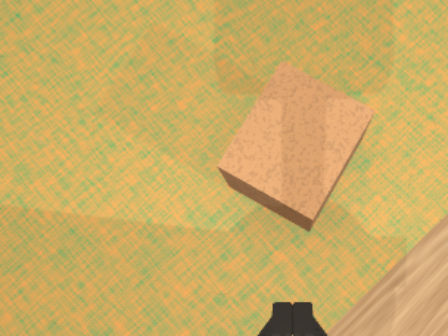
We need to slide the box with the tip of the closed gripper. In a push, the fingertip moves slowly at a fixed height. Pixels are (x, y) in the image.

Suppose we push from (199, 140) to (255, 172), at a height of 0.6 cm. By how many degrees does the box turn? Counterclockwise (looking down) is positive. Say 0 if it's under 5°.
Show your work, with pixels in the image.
In the image, it goes mostly right.
The center of mass is at (296, 151). Projected to the push's height, it's at (296, 160).
The push's line passes below the center of mass.
Pushing right, below the center of mass, turns it counterclockwise.
Answer: 36
